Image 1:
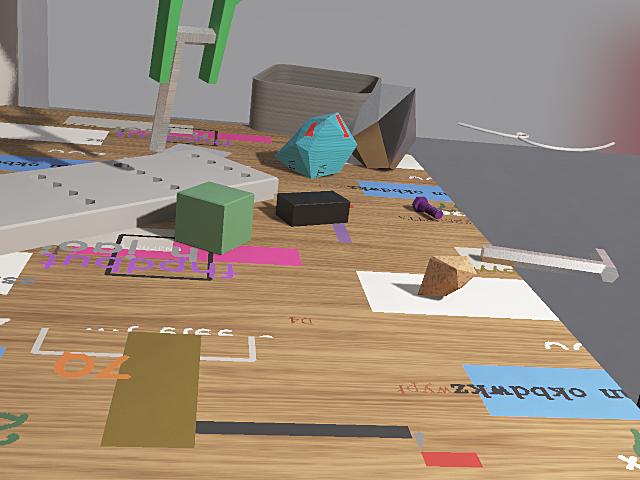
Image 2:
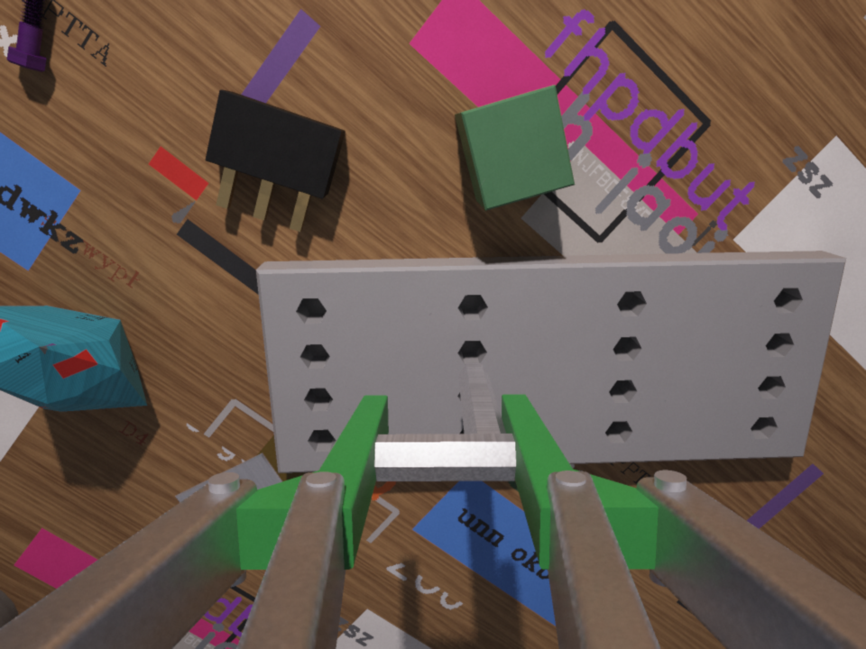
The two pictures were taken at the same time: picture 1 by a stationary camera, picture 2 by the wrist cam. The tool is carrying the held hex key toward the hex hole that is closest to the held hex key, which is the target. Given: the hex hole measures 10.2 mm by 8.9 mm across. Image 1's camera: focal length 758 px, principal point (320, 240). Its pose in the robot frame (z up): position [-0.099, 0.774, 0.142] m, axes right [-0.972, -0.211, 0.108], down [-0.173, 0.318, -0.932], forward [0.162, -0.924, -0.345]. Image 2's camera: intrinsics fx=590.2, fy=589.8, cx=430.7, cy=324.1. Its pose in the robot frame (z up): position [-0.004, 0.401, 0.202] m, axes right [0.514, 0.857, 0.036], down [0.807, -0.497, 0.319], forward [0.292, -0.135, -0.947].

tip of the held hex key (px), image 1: (156, 150)
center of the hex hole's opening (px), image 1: (154, 179)
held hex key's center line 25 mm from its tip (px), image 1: (163, 108)
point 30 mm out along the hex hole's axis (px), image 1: (155, 128)
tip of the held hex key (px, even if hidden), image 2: (473, 375)
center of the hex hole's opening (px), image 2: (472, 352)
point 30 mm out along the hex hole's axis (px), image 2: (482, 389)
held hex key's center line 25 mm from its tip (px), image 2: (478, 398)
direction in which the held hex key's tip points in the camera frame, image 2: [0.02, -0.17, 0.99]
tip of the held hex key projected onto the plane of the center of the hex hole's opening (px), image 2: (468, 355)
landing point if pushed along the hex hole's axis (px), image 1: (155, 178)

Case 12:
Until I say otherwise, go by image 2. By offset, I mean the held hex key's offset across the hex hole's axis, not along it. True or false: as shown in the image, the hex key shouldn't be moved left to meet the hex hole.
True

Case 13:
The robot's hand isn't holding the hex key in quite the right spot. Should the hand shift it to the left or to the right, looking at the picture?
It should shift it to the right.

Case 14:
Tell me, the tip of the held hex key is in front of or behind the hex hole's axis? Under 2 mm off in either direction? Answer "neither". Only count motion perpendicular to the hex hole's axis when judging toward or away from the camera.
neither

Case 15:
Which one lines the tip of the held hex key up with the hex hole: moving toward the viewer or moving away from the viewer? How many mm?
0.6 mm toward

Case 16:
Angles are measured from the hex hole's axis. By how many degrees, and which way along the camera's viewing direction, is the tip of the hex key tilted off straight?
9° away from the camera

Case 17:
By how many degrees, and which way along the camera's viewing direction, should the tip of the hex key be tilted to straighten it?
9° toward the camera

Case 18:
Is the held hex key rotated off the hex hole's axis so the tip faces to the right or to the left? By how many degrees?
1 degree right
